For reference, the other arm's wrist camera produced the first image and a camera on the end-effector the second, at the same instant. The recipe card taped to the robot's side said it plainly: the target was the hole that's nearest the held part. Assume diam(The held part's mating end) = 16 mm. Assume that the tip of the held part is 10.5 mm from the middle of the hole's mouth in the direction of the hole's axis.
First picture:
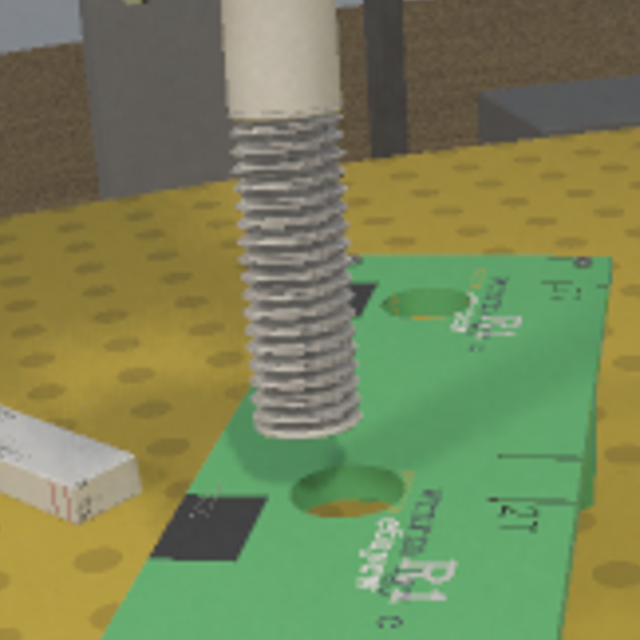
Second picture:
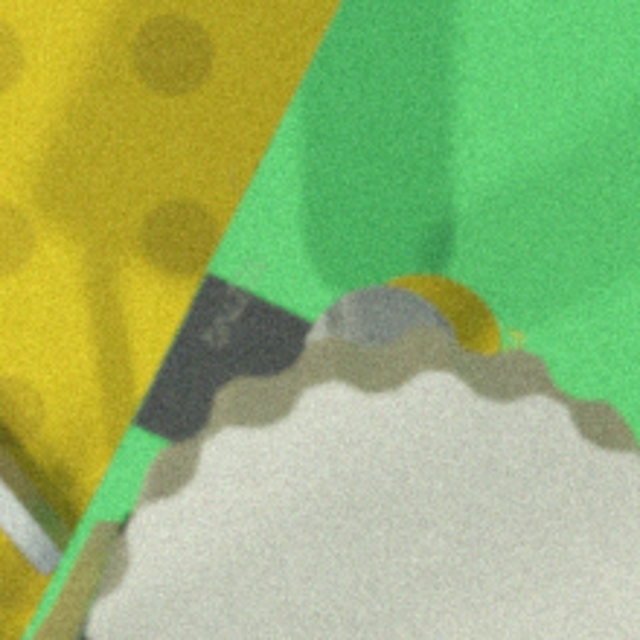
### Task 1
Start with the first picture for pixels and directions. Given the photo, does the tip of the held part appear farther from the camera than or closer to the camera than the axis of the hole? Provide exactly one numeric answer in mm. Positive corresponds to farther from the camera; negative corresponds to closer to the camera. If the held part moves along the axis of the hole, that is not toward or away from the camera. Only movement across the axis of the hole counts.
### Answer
2
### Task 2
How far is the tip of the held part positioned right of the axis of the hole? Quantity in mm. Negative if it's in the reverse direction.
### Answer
-5
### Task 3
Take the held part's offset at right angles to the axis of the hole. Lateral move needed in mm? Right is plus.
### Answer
5 mm
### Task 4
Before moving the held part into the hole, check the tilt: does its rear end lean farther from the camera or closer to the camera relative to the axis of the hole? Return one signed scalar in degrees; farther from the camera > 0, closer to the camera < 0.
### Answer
6
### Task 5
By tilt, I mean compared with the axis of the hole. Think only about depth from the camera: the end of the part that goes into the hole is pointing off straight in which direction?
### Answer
Toward the camera
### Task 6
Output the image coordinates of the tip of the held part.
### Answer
[308, 424]
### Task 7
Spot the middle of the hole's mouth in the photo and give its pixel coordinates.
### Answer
[347, 490]
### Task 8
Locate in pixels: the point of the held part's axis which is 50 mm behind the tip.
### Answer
[283, 79]
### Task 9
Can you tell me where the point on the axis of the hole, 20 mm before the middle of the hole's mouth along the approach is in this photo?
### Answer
[337, 365]
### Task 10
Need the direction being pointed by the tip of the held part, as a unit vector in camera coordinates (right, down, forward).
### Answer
[0.04, 0.91, 0.41]
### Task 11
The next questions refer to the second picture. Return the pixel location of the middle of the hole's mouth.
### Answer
[423, 350]
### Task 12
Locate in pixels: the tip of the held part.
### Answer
[381, 359]
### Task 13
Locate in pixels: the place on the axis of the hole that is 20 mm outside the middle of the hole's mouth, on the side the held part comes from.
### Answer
[425, 415]
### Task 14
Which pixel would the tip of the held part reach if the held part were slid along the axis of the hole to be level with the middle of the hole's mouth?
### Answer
[382, 327]
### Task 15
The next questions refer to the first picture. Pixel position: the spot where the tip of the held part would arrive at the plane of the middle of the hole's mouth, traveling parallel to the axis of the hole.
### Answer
[314, 488]
